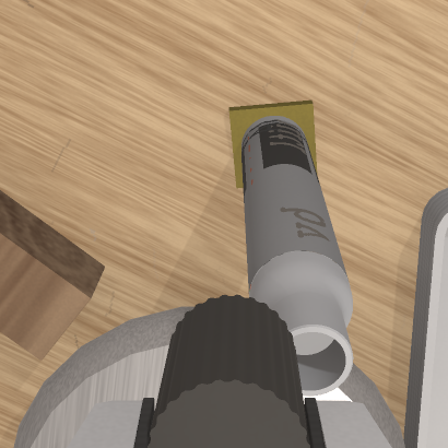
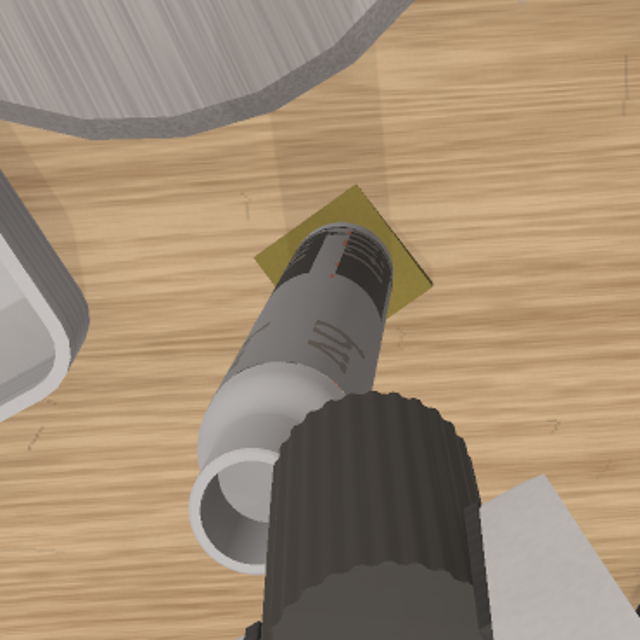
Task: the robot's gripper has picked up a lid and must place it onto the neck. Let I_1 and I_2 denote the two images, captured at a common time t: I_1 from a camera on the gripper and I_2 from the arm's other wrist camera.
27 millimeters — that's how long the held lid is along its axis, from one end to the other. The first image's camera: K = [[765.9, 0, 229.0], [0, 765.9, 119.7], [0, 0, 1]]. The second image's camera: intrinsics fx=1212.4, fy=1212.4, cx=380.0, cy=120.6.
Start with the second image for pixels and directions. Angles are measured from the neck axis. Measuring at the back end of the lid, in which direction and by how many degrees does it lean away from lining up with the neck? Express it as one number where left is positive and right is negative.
-8°
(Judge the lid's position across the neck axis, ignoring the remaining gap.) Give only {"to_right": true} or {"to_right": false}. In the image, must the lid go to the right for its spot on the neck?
{"to_right": false}
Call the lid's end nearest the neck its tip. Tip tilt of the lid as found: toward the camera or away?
As found, the tip is tilted 6° toward the camera.
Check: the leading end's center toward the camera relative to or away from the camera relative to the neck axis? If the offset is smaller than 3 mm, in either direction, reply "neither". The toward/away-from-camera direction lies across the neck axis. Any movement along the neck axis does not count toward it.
Toward
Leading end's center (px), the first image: [232, 355]
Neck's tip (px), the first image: [311, 361]
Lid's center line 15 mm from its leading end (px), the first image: [230, 405]
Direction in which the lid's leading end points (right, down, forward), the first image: [0.02, -0.15, 0.99]
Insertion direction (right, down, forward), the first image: [0.00, -0.31, 0.95]
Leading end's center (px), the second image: [373, 482]
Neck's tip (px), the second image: [254, 513]
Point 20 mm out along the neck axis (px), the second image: [214, 619]
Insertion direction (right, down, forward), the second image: [0.06, -0.12, 0.99]
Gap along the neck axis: 0.18 cm
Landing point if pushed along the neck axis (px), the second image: [374, 475]
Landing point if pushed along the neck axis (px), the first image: [232, 348]
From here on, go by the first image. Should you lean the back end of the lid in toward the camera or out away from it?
away
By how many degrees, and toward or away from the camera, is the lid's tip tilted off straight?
10 degrees, away from the camera.
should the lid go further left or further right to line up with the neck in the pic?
further right
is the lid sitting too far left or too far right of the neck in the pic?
too far left
